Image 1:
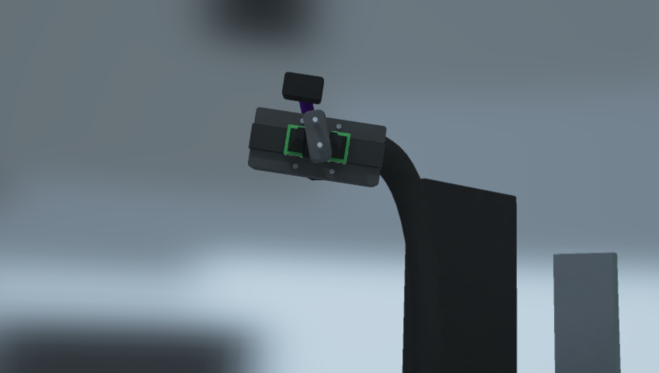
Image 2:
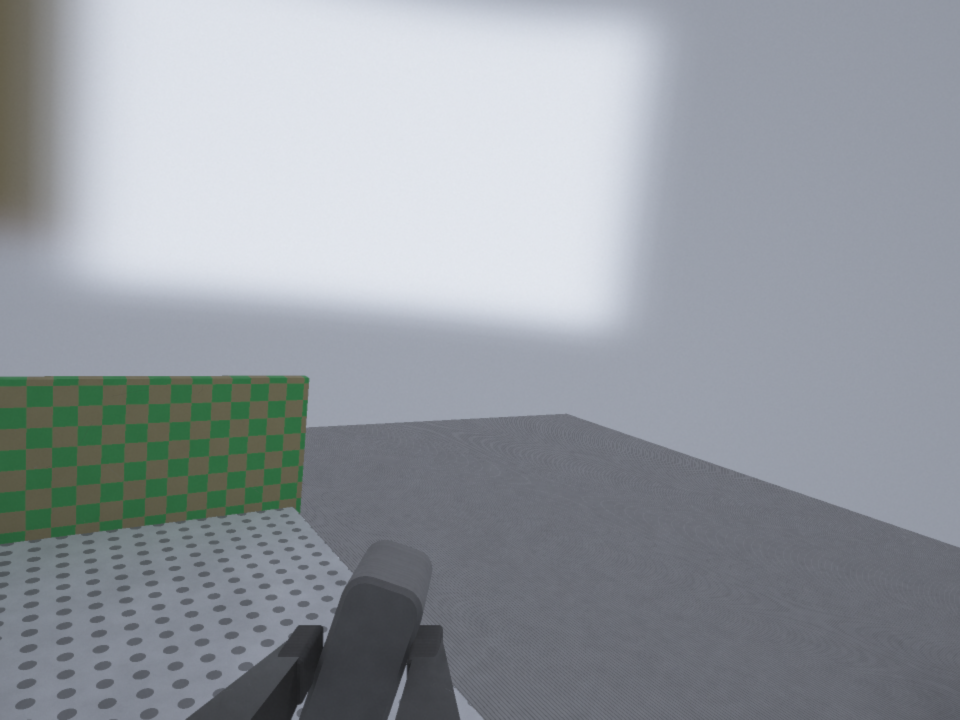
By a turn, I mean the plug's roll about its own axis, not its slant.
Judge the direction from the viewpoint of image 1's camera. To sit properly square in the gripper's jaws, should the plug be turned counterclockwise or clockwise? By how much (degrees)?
Clockwise, 18.9 degrees
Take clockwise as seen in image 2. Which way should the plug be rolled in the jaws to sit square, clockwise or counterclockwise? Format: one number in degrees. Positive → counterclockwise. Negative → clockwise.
18.9
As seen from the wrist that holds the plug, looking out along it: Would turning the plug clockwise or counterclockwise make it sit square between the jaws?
Counterclockwise
